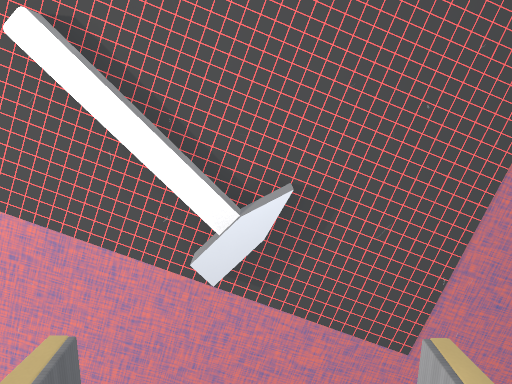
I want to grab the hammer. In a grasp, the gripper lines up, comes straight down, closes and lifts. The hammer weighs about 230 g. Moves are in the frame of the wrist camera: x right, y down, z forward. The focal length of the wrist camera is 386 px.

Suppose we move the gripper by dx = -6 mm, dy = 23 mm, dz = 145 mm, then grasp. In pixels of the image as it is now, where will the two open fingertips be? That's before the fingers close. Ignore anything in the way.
(171, 297) and (315, 298)

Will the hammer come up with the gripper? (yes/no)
no
